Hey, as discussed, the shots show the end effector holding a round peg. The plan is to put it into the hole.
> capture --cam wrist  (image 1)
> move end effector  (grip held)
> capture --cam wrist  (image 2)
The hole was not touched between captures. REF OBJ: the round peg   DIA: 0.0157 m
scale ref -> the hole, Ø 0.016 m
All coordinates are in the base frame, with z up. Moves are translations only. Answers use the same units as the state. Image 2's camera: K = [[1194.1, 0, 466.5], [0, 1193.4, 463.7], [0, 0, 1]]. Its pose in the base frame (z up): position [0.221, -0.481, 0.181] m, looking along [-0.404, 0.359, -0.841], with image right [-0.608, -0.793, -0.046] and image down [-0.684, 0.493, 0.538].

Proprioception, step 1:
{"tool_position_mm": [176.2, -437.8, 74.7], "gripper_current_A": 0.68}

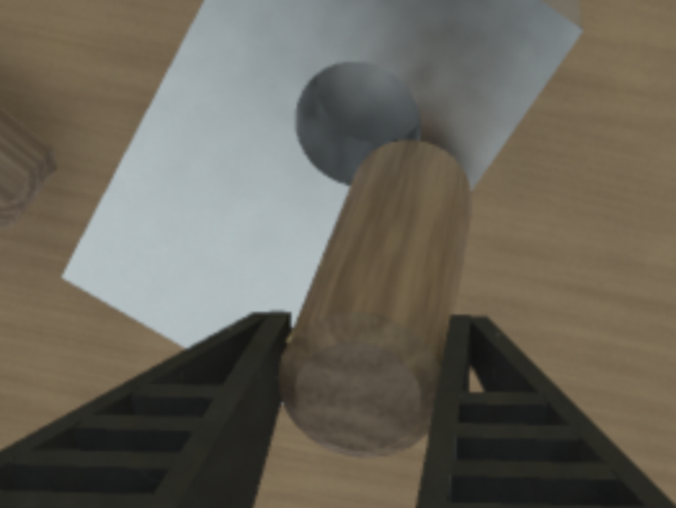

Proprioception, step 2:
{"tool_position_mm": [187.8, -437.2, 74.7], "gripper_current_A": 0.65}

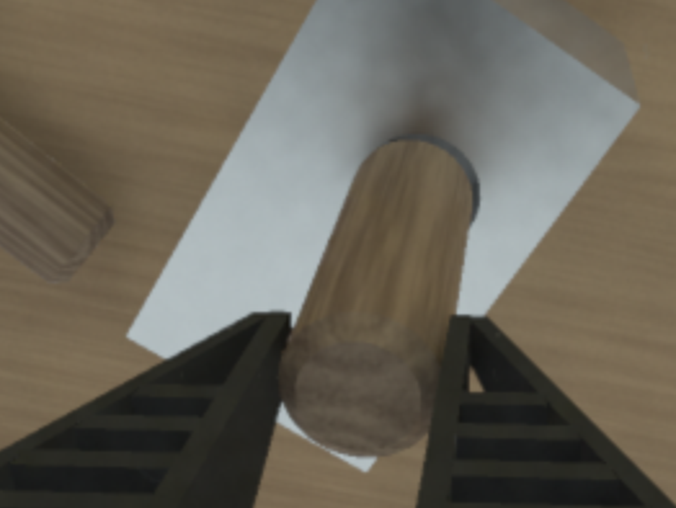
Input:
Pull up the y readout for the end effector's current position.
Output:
-437.2
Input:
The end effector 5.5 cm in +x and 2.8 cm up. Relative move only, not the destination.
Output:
[55.0, 0.0, 28.0]
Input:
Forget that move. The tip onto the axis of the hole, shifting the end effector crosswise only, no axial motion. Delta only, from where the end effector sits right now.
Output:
[-0.5, -0.6, 0.0]
